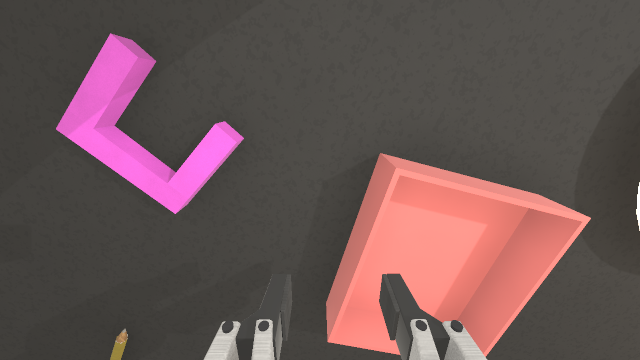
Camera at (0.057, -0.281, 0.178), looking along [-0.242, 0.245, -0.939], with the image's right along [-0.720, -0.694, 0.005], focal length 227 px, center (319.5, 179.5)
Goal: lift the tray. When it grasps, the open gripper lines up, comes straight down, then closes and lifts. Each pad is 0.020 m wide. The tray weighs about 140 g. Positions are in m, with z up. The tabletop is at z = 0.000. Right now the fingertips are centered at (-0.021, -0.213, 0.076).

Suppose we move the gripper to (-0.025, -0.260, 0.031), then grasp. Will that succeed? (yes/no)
yes

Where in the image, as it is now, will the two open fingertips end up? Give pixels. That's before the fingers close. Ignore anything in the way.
(345, 203) and (416, 203)

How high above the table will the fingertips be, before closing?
0.031 m
